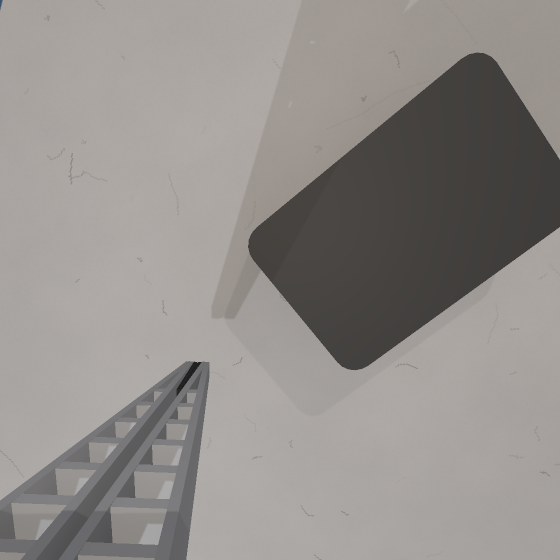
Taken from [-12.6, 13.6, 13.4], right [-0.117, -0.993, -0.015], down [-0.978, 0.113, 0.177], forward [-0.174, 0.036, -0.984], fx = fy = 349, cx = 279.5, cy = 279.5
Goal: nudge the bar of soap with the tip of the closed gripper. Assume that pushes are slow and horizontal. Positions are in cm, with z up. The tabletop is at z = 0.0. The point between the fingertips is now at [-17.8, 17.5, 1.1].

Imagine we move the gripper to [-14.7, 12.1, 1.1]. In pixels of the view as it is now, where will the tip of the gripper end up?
[331, 270]

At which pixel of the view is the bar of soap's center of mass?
[397, 223]

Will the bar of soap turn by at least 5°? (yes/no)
no
